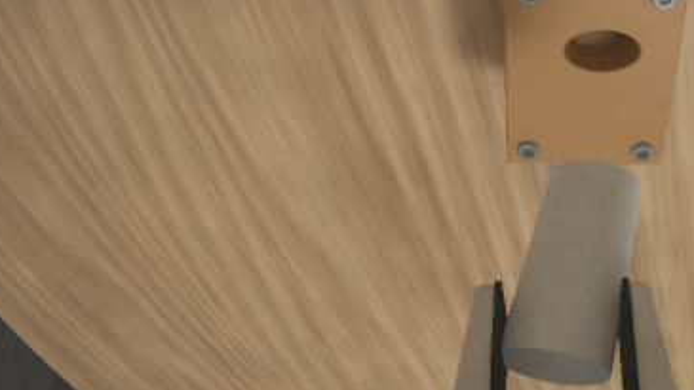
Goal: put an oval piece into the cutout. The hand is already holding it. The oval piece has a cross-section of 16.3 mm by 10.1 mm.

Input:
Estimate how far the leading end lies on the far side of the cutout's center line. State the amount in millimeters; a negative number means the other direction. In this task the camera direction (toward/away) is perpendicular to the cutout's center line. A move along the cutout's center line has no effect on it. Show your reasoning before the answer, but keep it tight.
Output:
Leading end at [595, 181], cutout at [602, 51]
Gap along the axis ≈ 41.1 mm
Pushed straight in, it lands at [584, 51]
Its miss has a component of 2.5 px towards the camera
Scale that way ≈ 3.74 px/mm
Offset = 2.5 / 3.74 = 0.7 mm
Answer: -0.7

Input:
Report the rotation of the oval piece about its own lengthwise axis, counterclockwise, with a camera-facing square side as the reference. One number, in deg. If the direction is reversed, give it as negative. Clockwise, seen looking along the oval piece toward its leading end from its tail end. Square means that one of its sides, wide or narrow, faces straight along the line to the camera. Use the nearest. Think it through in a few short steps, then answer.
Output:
Across its leading end, its midline runs from [550, 176] to [641, 187]
Square to the camera, that would run from [550, 171] to [640, 191]
So it's rolled about 8° counterclockwise
Answer: 8

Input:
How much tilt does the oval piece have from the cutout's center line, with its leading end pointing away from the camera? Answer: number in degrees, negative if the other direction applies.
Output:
-1

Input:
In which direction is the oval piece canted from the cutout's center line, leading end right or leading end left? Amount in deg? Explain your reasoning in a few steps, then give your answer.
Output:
Leading end at [595, 181]
30 mm back along its center line: [562, 326]
If it were straight, that would be at [607, 325]
The difference has a component of 45.0 px left
At about 6.94 px/mm, that's 45.0 / 6.94 = 6.5 mm
Its tail end leans asin(6.5 / 30) = 13° that way, so its leading end points right
Answer: Right, 13°

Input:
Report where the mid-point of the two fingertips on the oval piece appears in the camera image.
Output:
[562, 302]
